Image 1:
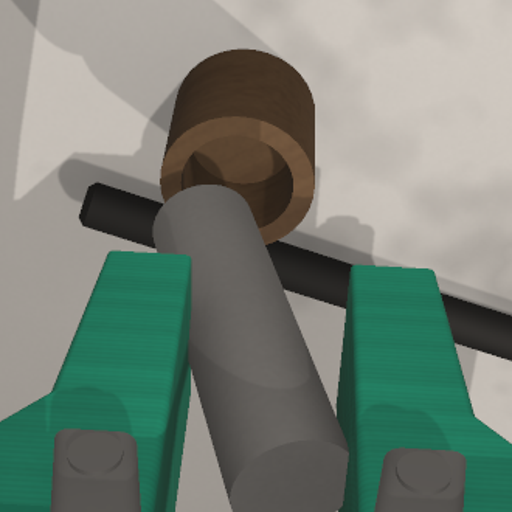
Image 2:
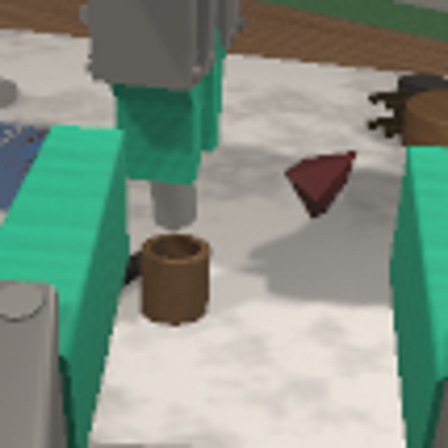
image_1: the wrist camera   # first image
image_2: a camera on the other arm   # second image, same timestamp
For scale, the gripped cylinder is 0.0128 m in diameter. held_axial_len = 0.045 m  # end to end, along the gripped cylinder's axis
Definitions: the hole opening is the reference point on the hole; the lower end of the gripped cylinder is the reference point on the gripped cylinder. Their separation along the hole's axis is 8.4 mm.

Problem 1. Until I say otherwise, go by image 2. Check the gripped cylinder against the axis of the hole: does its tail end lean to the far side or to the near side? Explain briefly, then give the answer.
If it were straight, the gripped cylinder would be seen about 66° from end-on
It's seen about 51° from end-on
Its tail end leans 66 - 51 = 15° to the near side, so its tip points to the far side
Answer: near side
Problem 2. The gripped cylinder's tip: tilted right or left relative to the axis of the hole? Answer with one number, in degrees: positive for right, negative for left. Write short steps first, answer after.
Tip at (175, 215)
10 mm back along its center line: (173, 188)
If it were straight, that would be at (176, 184)
The difference has a component of 2.8 px left
At about 3.5 px/mm, that's 2.8 / 3.5 = 0.8 mm
Its tail end leans asin(0.8 / 10) = 5° that way, so its tip points right
Answer: 5
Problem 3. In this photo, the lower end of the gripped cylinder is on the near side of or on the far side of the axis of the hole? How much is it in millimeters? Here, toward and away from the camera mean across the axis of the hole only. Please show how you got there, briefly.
Image 2: tip at (175, 215), hole at (175, 248)
Image 1: tip at (202, 227), hole at (237, 185)
Let g be the gap along the axis, d the offset away from image 2's camera, and s the offset to the right in image 2
s ≈ -0.4 mm
In image 2 it looks 9.3 mm out along the axis: 0.9 g + 0.43 d = 9.3
In image 1 it looks -3.7 mm across the axis (right is positive): -0.96 d - 0.29 s = -3.7
Solving: g = 8.4 mm, d = 4.0 mm
Answer: 4.0 mm to the far side
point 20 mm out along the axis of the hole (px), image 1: (227, 274)
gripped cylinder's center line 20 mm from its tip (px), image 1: (237, 327)
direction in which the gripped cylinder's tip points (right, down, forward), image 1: [-0.24, -0.58, 0.78]
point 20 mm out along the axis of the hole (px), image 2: (177, 184)
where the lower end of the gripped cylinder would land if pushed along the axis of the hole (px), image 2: (174, 242)
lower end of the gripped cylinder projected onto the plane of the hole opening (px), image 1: (208, 191)
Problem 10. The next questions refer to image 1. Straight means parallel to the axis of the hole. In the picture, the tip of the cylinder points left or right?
left
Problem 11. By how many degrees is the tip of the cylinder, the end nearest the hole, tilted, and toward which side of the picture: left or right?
16° to the left
